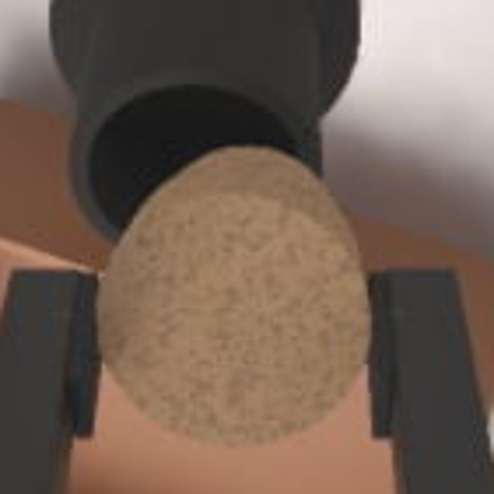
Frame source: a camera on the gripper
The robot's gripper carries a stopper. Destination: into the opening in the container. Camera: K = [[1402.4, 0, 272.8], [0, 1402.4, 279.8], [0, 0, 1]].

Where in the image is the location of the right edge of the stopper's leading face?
x=338, y=238
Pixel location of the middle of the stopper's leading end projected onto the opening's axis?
x=192, y=224
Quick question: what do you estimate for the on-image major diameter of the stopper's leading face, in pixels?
180
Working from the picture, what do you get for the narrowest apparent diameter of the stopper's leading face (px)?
167
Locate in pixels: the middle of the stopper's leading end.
x=248, y=232
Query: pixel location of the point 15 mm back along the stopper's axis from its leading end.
x=240, y=276
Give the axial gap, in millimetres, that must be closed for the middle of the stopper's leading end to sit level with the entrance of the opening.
10.4 mm
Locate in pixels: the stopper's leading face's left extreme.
x=159, y=226
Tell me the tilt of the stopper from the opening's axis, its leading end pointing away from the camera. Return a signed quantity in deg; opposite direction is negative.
19
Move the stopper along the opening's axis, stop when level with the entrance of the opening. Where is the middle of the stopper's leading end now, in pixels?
x=249, y=184
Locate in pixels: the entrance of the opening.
x=195, y=176
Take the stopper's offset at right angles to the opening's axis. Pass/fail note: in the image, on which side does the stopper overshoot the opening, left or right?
Right
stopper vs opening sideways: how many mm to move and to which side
7.4 mm, left
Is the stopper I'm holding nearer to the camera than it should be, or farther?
It's farther than it should be.
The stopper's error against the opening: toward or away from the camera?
Away
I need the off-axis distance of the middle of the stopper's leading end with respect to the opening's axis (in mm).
7.4
